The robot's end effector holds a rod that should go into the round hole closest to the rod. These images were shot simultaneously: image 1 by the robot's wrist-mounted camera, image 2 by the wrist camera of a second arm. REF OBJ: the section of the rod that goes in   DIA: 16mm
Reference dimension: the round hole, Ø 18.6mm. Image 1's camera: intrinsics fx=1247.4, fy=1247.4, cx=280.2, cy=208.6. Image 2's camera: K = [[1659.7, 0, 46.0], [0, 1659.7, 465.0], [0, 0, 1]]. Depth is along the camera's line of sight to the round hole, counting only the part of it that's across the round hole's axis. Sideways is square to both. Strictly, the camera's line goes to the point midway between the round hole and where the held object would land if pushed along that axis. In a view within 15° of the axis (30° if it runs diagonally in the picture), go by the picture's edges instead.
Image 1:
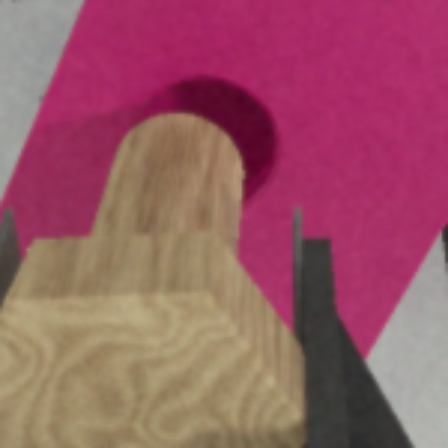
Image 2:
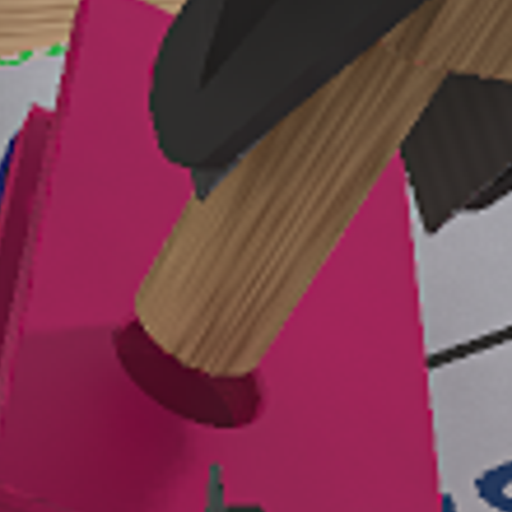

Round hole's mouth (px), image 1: [204, 149]
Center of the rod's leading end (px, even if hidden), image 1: [178, 171]
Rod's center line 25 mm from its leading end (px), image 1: [160, 264]
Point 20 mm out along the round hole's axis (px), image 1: [194, 216]
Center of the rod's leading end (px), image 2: [196, 330]
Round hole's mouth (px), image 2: [191, 366]
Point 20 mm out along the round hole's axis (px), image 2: [272, 236]
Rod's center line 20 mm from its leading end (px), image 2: [278, 194]
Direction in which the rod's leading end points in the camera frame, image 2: [-0.38, 0.67, 0.63]
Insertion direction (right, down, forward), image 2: [-0.38, 0.67, 0.63]
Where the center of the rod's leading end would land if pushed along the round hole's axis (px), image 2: [173, 367]
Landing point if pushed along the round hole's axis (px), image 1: [182, 153]

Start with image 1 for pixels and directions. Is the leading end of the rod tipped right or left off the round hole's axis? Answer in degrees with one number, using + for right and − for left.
0

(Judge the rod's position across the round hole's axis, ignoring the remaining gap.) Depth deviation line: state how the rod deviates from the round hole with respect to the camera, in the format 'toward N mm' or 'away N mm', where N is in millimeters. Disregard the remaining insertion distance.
away 1.0 mm

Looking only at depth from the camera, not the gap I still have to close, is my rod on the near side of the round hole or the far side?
It's on the far side.
